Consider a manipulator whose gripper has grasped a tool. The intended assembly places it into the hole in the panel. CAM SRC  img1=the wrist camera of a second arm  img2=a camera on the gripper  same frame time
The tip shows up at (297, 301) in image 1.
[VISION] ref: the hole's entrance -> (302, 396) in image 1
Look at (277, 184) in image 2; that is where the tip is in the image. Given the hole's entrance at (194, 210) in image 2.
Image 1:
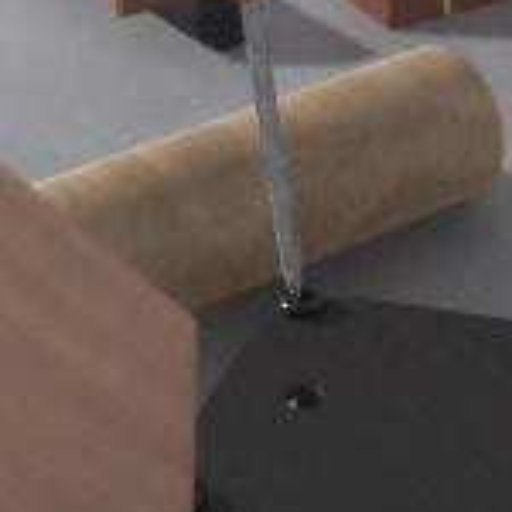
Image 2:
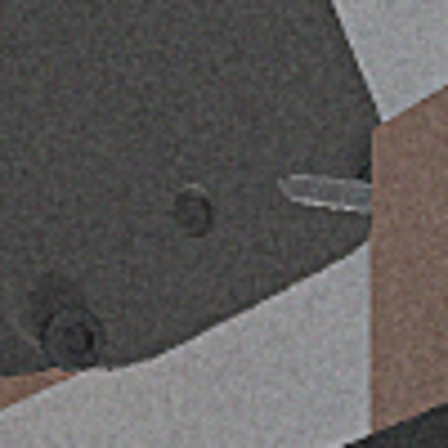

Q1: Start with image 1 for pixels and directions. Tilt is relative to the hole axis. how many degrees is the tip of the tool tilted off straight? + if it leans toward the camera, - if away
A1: +14°
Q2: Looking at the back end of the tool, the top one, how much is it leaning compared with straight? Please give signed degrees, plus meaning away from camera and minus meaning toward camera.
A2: +14°
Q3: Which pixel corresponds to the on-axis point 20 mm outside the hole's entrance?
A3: (296, 265)
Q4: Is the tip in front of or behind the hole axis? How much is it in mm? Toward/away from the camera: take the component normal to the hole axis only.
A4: In front, 1 mm
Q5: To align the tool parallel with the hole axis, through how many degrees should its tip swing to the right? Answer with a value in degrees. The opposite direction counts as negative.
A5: -6
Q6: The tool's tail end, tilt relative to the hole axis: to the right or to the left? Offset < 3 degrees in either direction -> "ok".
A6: Left
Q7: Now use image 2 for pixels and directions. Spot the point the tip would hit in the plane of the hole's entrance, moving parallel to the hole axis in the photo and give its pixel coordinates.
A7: (199, 207)
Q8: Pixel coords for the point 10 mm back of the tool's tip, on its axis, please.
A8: (329, 192)
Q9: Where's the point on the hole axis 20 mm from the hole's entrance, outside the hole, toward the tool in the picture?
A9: (301, 180)
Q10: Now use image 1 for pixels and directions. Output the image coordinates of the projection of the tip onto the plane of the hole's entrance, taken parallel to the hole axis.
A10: (302, 399)
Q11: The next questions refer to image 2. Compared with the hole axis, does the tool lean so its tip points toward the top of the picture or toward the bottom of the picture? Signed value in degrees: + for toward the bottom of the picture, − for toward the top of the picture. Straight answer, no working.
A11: -12
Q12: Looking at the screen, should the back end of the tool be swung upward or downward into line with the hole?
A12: upward
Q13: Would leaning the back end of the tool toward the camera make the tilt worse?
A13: Yes
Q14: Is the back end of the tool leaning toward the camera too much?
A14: Yes
